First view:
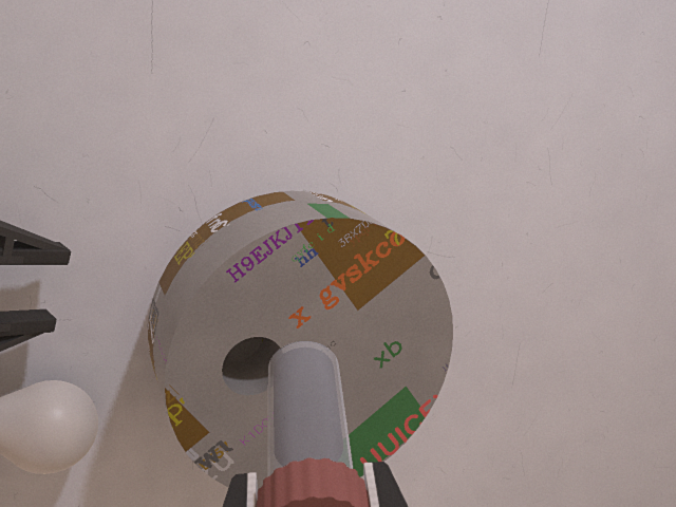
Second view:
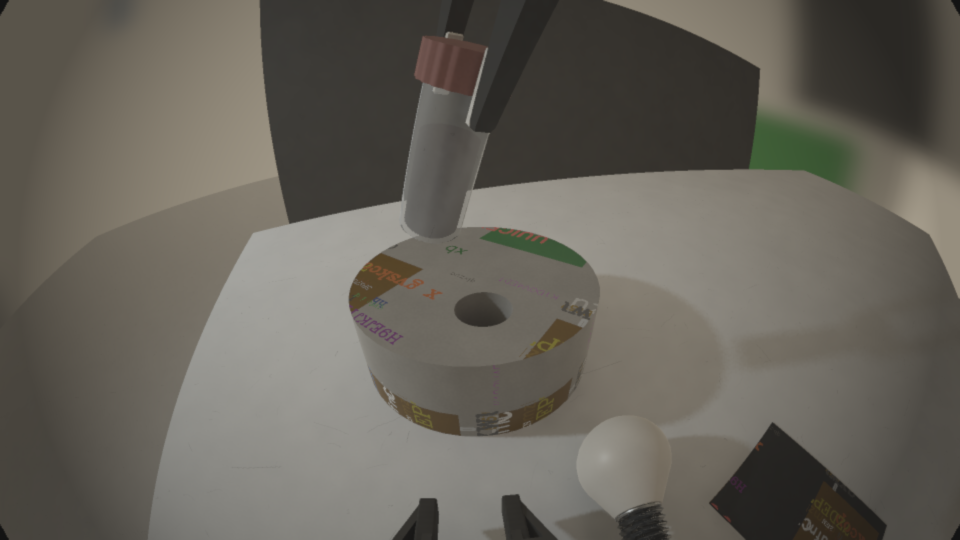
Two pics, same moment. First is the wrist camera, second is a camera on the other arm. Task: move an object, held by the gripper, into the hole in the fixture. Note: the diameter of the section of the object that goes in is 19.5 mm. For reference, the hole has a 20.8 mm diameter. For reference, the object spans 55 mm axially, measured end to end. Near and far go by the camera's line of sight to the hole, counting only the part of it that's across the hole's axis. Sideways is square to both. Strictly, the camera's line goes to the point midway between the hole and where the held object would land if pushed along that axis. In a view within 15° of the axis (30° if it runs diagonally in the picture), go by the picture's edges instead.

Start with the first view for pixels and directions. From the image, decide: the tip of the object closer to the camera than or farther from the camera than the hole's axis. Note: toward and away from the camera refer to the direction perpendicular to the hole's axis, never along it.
Closer
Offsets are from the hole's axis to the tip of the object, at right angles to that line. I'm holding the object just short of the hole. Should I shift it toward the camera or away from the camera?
I should shift it away from the camera.
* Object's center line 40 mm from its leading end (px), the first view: x=311, y=481
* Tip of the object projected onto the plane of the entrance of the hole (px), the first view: x=269, y=321
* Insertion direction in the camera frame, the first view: [-0.38, -0.30, 0.87]
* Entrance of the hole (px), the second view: x=483, y=308
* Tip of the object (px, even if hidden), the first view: x=303, y=367
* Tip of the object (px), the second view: x=429, y=225
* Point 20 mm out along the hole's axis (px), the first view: x=272, y=396
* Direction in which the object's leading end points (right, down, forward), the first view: [-0.09, -0.50, 0.86]
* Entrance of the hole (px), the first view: x=253, y=366
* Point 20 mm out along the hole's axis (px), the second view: x=481, y=258
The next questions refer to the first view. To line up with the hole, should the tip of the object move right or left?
Left
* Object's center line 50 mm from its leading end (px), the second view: x=468, y=63
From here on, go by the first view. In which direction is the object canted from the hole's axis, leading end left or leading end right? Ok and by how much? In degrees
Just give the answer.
Right, 20°
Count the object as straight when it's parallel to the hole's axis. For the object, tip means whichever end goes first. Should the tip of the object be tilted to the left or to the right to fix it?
The tip should be tilted to the left.
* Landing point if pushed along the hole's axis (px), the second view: x=439, y=308
